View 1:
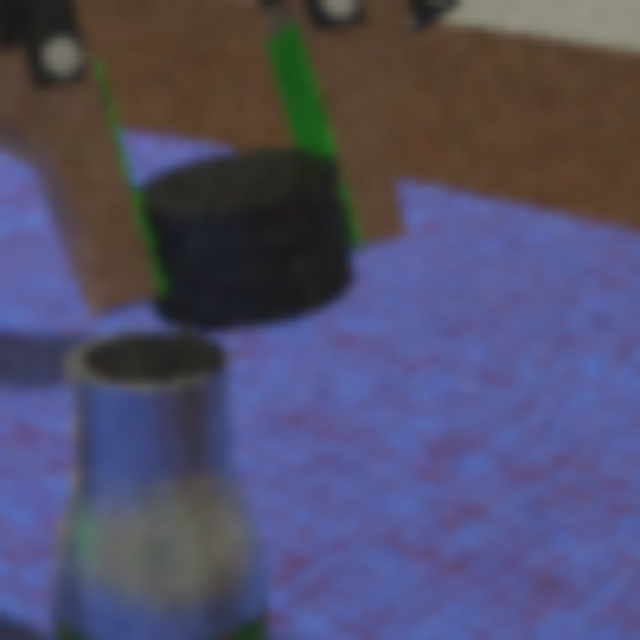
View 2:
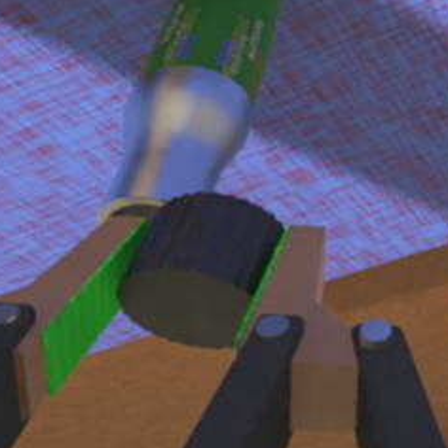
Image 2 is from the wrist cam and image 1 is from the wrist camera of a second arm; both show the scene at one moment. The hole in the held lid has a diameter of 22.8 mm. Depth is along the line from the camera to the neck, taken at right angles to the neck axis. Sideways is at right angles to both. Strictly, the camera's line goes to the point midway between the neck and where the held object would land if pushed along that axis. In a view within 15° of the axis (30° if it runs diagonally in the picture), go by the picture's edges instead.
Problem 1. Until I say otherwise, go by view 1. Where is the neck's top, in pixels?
(148, 355)
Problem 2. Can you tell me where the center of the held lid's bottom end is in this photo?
(253, 293)
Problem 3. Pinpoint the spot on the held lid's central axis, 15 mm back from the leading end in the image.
(234, 187)
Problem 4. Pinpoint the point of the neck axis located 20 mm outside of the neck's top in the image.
(140, 207)
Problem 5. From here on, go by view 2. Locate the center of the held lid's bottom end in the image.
(224, 235)
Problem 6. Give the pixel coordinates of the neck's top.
(150, 228)
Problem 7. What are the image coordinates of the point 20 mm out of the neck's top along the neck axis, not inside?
(116, 323)
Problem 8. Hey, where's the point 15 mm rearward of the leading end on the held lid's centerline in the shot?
(195, 305)
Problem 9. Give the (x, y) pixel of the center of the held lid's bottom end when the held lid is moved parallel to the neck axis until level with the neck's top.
(229, 215)
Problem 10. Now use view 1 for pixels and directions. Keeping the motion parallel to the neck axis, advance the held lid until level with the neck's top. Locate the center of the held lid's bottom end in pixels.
(254, 325)
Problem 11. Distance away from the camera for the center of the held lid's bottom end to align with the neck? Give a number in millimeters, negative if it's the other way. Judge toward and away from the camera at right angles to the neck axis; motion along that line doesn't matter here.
-10
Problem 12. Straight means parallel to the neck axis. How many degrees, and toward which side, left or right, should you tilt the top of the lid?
8 degrees, right
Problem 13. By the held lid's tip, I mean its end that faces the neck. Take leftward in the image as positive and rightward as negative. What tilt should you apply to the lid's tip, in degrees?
8°
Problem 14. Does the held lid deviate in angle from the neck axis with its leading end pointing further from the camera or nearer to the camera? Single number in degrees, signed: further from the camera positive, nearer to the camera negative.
0
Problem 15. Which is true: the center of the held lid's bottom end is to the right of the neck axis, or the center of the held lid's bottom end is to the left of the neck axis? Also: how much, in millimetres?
right, 14 mm
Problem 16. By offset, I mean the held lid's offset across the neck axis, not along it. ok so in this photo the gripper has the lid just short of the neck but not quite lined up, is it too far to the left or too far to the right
too far to the right
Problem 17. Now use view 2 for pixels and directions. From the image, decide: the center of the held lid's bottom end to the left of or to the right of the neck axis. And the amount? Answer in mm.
right, 14 mm
